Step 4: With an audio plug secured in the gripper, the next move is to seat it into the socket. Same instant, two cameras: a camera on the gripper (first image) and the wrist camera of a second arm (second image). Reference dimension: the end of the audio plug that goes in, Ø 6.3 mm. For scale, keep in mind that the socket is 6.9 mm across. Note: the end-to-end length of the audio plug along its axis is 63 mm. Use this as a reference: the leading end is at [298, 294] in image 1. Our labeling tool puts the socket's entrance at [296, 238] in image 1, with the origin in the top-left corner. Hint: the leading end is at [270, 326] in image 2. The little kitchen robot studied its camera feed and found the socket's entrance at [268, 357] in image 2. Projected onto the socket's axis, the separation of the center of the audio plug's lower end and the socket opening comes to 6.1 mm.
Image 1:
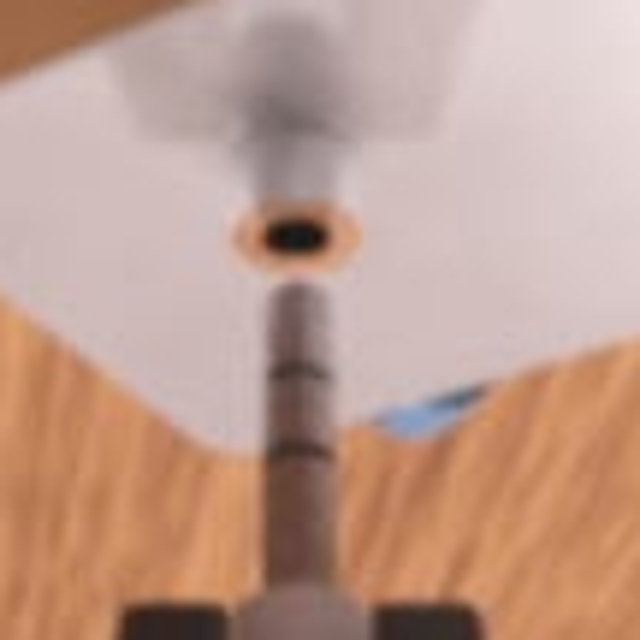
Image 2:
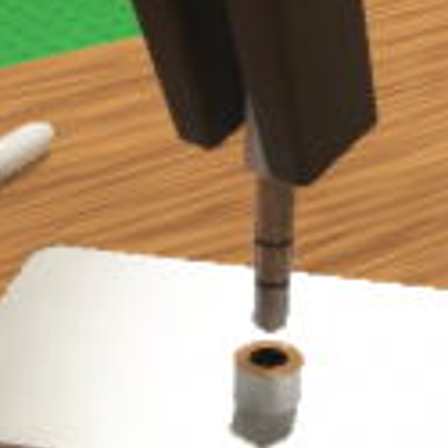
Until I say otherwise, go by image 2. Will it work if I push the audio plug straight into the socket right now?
Yes. It's lined up and straight, so push it straight in.
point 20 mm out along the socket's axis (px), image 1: [299, 432]
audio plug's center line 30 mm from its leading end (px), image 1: [300, 613]
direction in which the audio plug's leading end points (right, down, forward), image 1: [0.01, -0.72, 0.69]
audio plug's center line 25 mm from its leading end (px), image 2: [276, 192]
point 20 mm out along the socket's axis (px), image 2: [272, 253]
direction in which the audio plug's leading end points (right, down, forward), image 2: [-0.02, 0.91, 0.41]
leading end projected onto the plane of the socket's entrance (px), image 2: [268, 357]
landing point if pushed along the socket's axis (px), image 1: [297, 238]
